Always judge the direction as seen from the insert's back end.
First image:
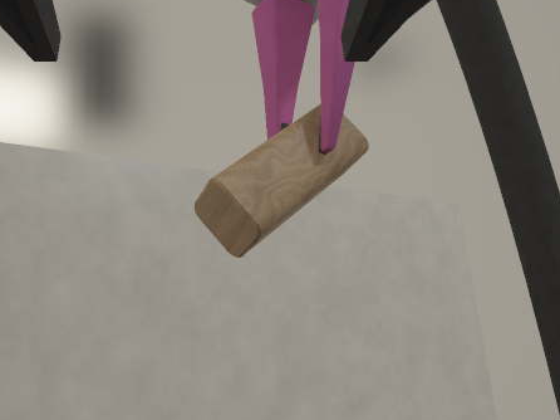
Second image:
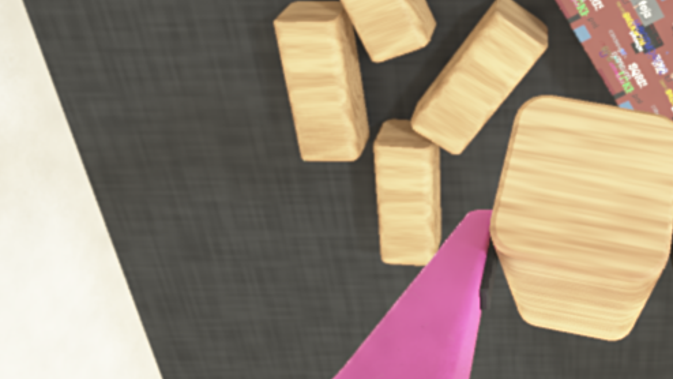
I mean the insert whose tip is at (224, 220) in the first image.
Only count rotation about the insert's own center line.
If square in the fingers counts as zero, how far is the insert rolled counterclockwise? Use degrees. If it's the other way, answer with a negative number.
-10.8
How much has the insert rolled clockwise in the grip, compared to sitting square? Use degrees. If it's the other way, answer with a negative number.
10.8
